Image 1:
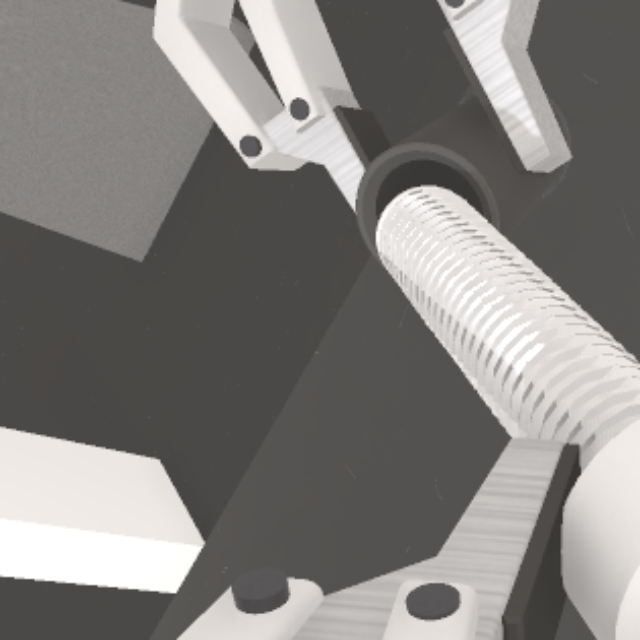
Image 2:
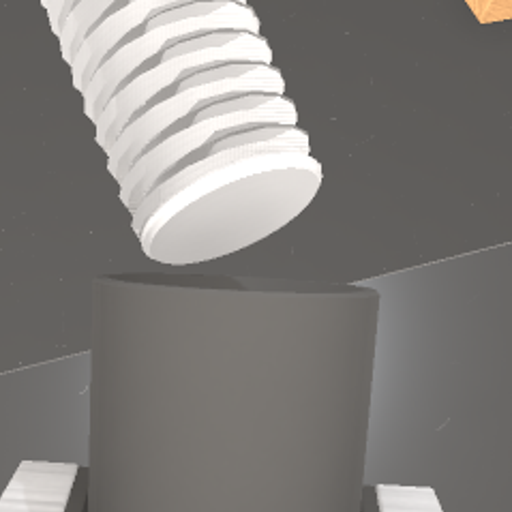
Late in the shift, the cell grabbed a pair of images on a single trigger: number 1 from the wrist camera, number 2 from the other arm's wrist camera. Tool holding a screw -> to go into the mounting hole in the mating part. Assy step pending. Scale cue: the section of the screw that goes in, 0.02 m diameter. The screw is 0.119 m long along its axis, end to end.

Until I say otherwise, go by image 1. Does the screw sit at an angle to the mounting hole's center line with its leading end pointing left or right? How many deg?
32° left
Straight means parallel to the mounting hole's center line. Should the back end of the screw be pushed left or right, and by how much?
Left, 32°
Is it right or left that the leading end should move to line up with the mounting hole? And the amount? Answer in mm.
2 mm left
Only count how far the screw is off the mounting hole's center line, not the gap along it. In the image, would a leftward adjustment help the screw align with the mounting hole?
Yes
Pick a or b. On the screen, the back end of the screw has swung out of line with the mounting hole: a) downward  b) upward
a
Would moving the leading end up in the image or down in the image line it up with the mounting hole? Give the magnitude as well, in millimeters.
2 mm up
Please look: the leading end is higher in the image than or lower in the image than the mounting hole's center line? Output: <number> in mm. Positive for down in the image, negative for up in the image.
2
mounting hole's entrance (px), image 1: [426, 219]
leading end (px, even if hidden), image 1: [426, 236]
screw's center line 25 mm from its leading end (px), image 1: [468, 282]
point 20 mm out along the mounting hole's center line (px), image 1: [393, 248]
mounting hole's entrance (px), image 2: [235, 282]
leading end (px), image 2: [234, 218]
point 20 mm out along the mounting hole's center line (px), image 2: [247, 65]
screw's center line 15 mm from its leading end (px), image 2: [179, 87]
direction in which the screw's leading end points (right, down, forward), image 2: [0.36, 0.92, -0.12]
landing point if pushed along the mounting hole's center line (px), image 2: [231, 281]
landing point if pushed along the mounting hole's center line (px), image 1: [435, 227]
